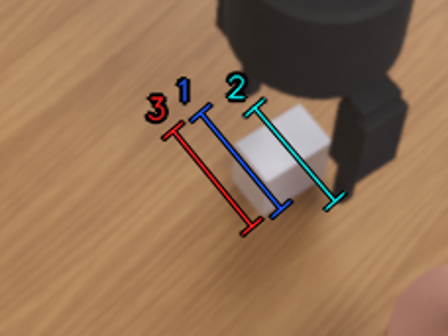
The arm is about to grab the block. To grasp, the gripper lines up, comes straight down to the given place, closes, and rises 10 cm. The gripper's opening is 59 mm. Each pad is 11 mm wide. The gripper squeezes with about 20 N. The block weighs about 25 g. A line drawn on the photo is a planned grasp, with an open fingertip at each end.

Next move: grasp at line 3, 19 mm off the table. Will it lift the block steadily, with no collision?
No.
